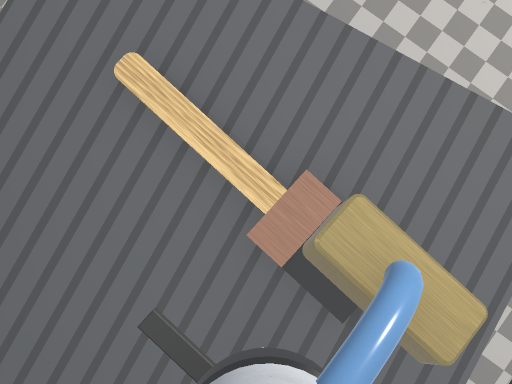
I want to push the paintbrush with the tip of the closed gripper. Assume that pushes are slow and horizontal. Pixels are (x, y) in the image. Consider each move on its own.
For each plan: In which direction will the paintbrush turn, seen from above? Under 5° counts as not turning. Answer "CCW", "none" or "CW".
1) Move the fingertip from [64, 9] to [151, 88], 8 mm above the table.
none
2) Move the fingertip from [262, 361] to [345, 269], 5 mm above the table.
CCW
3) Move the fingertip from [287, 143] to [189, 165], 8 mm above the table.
CCW
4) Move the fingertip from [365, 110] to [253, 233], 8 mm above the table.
CW
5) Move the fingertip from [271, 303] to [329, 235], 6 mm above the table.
CCW
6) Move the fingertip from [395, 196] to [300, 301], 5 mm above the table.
CW
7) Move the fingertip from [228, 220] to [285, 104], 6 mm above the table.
CW
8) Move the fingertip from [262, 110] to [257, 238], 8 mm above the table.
CCW
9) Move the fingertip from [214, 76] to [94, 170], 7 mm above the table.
CCW
